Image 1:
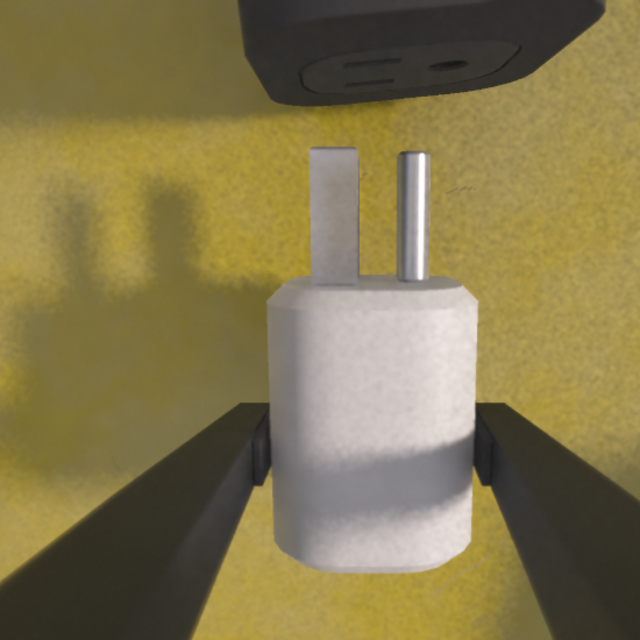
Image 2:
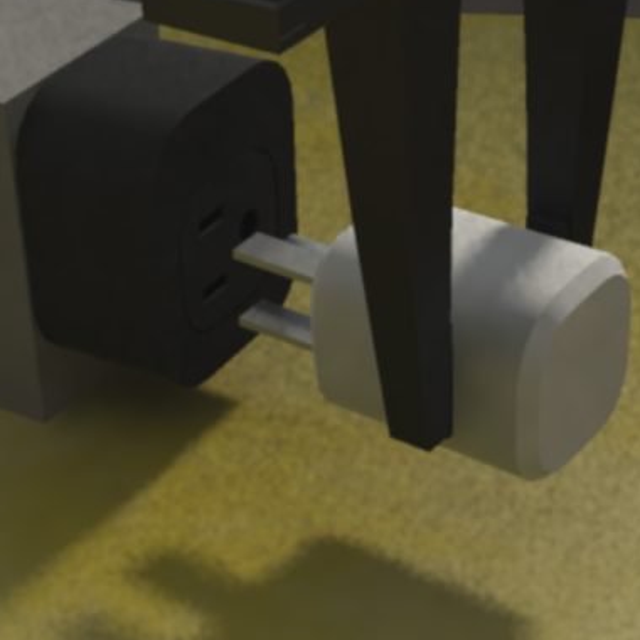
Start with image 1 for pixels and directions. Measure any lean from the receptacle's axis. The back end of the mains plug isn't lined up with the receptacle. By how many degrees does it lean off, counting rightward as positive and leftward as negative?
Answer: -6°

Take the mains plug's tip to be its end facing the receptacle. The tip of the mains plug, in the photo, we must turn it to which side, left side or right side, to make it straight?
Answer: left

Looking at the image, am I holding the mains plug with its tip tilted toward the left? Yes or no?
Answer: No

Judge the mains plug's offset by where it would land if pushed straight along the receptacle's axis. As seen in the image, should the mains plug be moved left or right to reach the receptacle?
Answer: Right

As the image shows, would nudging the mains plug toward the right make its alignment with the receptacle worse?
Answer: No

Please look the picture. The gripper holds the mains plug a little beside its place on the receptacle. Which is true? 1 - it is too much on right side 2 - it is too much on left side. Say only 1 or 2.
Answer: 2

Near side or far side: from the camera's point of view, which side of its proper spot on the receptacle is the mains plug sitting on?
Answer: Near side
